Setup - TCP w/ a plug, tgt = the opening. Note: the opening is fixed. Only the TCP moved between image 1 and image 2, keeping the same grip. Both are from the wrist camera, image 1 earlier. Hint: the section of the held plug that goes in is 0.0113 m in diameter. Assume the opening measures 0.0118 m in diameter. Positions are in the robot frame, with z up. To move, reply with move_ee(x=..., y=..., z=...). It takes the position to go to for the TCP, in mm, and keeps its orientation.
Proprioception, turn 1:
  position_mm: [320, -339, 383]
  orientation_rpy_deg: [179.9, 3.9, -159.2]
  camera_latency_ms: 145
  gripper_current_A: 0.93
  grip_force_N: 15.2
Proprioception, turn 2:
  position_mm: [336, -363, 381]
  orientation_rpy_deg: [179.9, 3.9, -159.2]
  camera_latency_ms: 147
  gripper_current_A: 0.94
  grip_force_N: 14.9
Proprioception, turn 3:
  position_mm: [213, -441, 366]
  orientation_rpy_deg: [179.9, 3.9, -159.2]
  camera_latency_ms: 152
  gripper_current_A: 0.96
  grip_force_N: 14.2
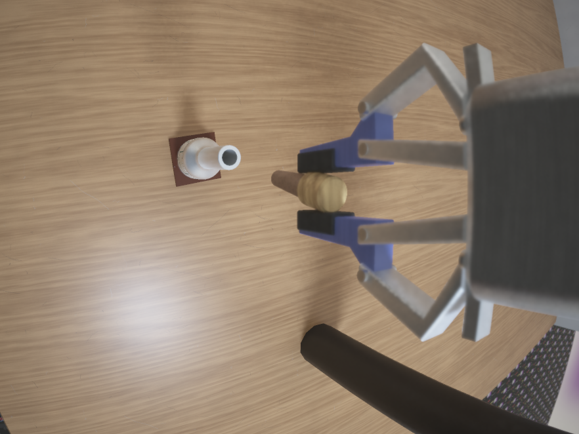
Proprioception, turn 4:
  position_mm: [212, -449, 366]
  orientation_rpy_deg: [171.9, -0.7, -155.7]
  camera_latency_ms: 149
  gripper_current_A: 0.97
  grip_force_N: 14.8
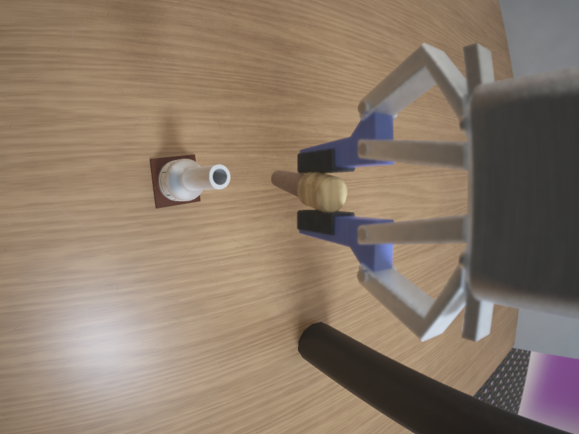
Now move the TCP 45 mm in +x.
move_ee(x=257, y=-449, z=366)
